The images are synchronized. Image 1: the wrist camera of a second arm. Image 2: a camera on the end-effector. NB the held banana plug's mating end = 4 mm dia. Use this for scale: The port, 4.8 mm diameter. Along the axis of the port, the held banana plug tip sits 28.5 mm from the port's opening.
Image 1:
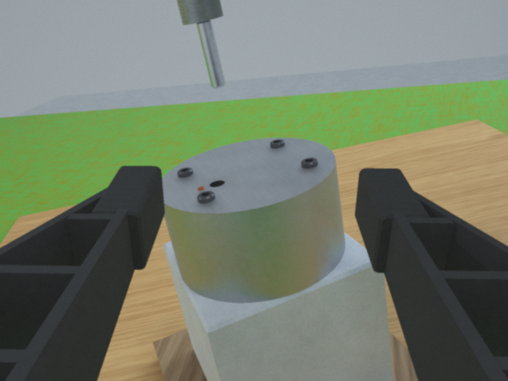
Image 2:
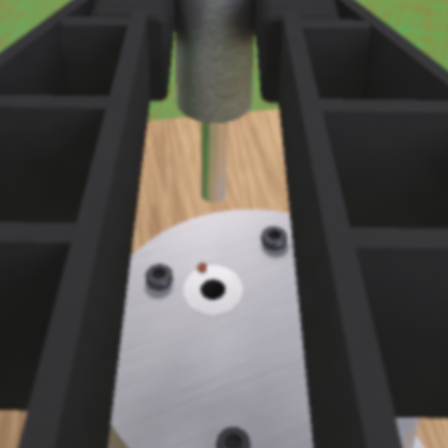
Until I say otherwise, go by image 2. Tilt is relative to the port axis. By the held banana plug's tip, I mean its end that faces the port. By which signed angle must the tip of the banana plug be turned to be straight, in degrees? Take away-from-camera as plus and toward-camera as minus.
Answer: +2°
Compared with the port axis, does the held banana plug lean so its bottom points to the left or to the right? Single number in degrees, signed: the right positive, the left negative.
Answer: -1
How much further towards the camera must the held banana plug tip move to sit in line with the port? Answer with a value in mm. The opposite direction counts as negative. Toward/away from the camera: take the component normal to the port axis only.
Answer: -6.5
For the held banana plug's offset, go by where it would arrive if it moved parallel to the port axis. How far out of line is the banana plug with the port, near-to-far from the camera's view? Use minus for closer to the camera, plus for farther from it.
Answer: -6.5 mm
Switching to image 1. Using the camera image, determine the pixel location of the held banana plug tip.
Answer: (219, 87)
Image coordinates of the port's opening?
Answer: (217, 183)
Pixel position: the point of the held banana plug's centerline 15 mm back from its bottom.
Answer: (205, 31)
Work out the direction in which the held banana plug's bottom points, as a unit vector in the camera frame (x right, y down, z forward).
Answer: [0.20, 0.90, 0.39]
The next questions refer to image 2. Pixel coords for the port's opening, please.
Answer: (213, 289)
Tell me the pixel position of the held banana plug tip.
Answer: (213, 196)
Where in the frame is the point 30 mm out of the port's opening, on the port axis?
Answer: (211, 160)
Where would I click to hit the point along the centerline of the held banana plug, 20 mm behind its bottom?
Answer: (214, 88)
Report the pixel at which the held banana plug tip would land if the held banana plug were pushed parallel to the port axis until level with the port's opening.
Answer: (214, 320)
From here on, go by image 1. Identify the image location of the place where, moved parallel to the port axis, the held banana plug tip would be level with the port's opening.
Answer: (238, 180)
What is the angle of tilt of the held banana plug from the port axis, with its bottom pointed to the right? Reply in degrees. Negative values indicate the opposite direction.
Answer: 2
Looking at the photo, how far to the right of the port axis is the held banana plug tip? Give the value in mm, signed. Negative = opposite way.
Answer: 6.4
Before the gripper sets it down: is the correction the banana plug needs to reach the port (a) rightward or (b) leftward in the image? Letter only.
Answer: b
